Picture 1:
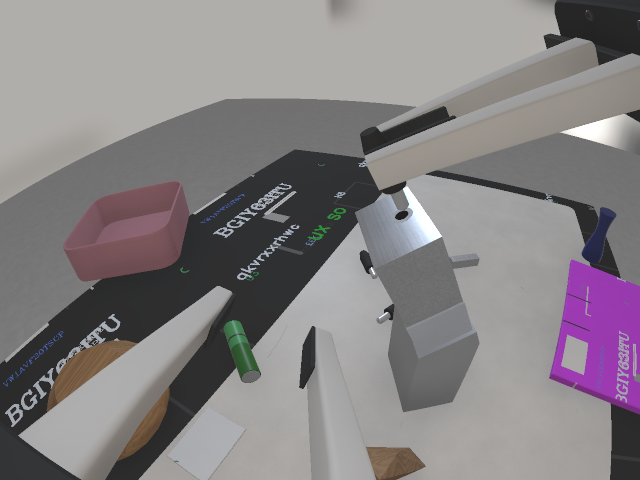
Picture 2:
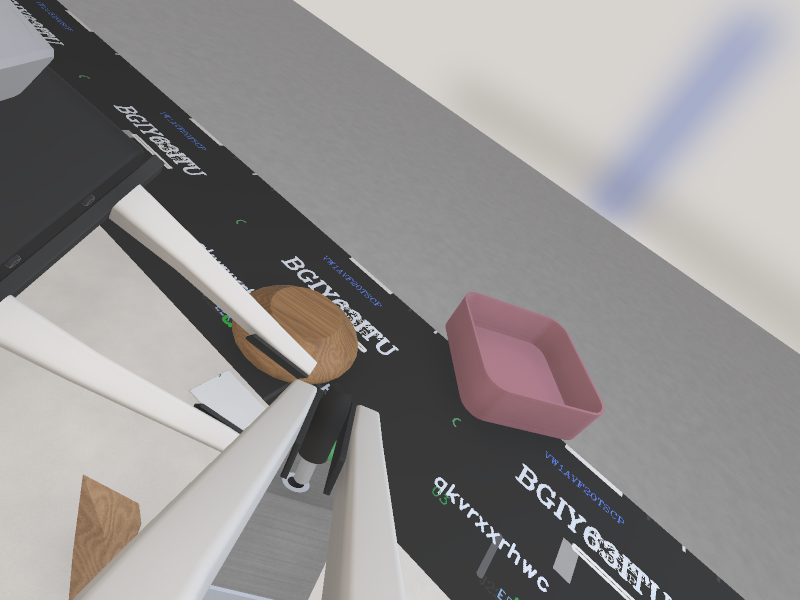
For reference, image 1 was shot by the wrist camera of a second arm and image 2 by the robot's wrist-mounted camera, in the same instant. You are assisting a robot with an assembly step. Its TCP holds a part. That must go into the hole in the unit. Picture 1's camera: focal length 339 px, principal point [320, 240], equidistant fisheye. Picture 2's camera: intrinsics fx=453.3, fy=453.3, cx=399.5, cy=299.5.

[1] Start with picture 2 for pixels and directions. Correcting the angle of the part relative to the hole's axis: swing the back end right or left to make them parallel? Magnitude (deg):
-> 0 degrees

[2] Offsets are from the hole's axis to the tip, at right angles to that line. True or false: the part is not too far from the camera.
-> True

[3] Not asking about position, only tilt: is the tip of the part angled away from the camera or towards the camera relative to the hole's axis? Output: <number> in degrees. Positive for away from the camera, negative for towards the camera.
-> 0
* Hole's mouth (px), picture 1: [401, 215]
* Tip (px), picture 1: [403, 207]
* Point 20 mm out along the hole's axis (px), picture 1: [384, 176]
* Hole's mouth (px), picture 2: [295, 482]
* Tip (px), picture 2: [300, 480]
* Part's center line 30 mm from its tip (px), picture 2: [334, 405]
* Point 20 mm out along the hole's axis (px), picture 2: [317, 433]
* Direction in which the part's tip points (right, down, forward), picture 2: [-0.41, 0.89, 0.18]
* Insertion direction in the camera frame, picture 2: [-0.41, 0.90, 0.17]
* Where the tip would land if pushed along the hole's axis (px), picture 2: [297, 486]
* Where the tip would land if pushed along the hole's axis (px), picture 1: [405, 212]
